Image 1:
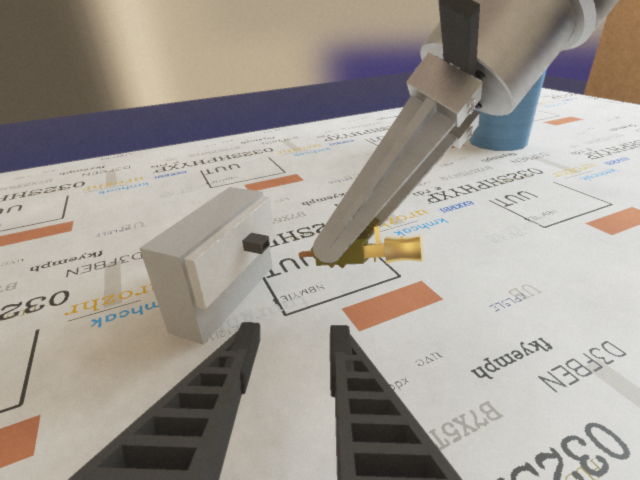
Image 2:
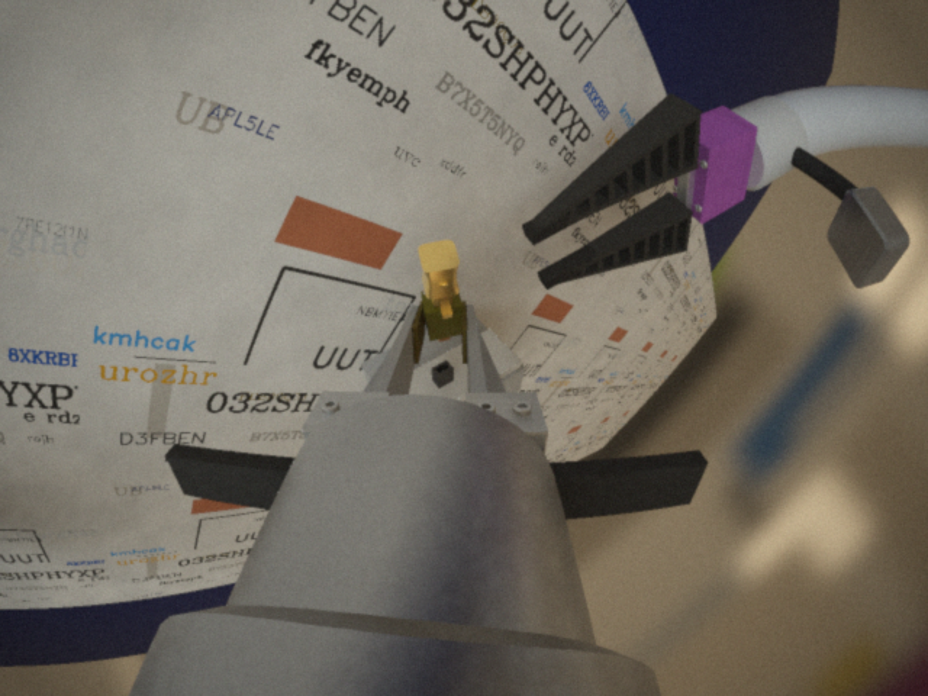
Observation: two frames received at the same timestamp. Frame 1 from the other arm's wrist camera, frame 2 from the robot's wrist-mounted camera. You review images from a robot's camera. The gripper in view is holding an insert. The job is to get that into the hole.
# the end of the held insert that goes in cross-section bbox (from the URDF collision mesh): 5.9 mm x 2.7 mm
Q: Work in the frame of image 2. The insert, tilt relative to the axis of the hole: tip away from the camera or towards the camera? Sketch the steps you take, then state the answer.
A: Tip at (444, 338)
50 mm back along its center line: (440, 282)
If it were straight, that would be at (440, 261)
The difference has a component of 19.0 px towards the camera
At about 1.65 px/mm, that's 19.0 / 1.65 = 11.5 mm
Its back end leans asin(11.5 / 50) = 13° that way, so its tip points away from the camera
=> Away

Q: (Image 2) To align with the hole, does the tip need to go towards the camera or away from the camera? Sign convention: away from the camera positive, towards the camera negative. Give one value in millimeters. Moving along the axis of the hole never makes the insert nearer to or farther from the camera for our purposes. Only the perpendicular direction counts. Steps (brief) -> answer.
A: Image 2: tip at (444, 338), hole at (442, 367)
Image 1: tip at (300, 254), hole at (265, 245)
Let g be the gap along the axis, d the offset away from image 2's camera, and s the offset to the right in image 2
s ≈ 1.9 mm
In image 2 it looks 14.5 mm out along the axis: 0.57 g + 0.82 d - 0.01 s = 14.5
In image 1 it looks 20.3 mm out along the axis: 0.88 g + 0.05 d - 0.47 s = 20.3
Solving: g = 24.0 mm, d = 1.0 mm
=> -1.0
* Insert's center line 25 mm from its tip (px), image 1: (342, 252)
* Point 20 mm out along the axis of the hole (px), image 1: (295, 251)
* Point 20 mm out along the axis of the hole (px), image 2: (440, 345)
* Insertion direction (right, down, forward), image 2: [0.01, 0.61, 0.79]
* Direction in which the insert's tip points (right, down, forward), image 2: [0.00, 0.42, 0.91]
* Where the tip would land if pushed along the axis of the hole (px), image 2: (445, 366)
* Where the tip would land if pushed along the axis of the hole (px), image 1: (263, 246)
